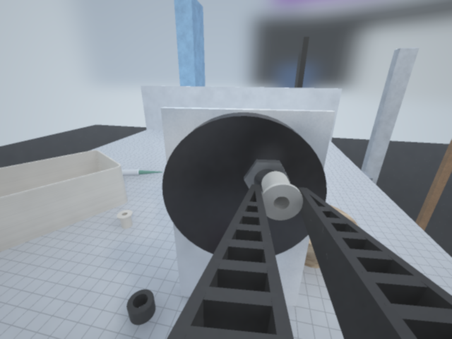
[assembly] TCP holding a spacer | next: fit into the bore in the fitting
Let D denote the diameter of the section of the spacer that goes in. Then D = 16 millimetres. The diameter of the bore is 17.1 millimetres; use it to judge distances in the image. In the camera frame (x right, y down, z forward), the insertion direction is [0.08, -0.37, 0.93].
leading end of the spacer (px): x=274, y=183
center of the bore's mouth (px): x=267, y=181
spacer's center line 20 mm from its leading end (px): x=280, y=201
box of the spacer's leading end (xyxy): [261, 171, 288, 194]
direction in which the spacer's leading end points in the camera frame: [0.06, -0.40, 0.92]
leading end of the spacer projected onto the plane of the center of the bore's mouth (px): x=273, y=178
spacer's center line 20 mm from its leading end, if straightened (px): x=280, y=200

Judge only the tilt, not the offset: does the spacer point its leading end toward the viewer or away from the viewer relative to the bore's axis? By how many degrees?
toward, 2°

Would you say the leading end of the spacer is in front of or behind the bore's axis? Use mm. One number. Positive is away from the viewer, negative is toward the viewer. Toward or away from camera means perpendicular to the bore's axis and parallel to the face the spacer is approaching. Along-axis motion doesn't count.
-1.0

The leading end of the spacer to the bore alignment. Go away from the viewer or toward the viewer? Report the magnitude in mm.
away, 1.0 mm
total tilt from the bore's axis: 2°
